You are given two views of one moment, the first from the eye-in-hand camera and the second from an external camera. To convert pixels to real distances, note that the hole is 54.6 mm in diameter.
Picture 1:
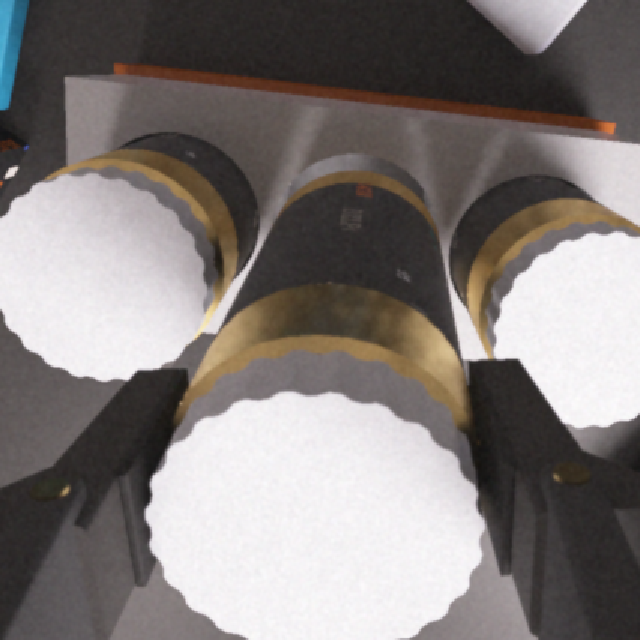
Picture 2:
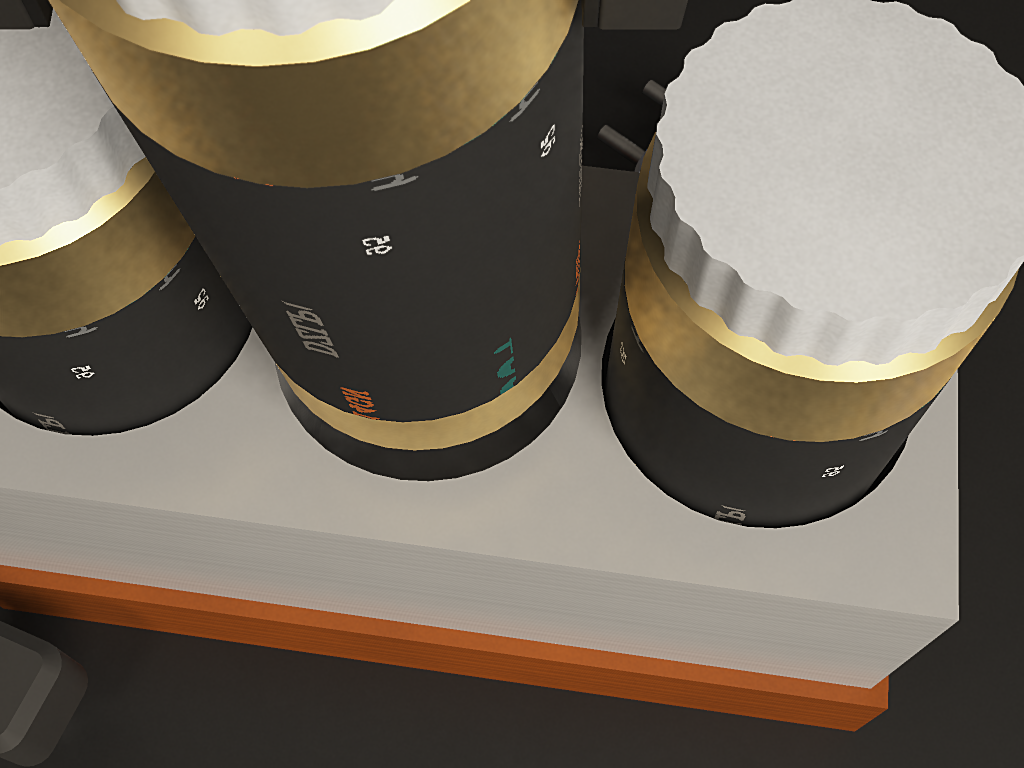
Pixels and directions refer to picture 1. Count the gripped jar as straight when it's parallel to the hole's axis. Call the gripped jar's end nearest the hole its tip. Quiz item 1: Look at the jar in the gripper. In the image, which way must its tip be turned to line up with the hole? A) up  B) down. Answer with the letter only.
B
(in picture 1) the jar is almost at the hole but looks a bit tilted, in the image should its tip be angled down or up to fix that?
its tip should be angled down.
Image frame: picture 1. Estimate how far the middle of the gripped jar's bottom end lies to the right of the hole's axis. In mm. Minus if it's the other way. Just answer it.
0.2
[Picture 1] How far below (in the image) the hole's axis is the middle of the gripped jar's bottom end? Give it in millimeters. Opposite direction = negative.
1.0
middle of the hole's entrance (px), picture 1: (355, 238)
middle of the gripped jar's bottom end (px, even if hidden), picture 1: (355, 252)
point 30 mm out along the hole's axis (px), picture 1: (354, 263)
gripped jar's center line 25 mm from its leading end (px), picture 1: (351, 283)
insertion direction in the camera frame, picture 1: [-0.01, -0.33, 0.94]
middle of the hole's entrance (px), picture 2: (428, 336)
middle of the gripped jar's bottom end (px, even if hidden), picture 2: (423, 304)
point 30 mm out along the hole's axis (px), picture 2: (416, 249)
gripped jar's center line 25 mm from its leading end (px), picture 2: (405, 237)
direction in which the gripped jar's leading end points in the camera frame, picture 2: [0.05, 0.34, 0.94]
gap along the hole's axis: 13.8 mm
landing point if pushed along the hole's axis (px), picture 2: (428, 341)
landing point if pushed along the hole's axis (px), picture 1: (355, 241)
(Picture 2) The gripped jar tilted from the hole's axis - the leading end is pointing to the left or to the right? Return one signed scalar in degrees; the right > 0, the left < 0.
3
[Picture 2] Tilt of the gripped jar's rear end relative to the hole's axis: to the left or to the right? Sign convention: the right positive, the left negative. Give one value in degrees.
-3
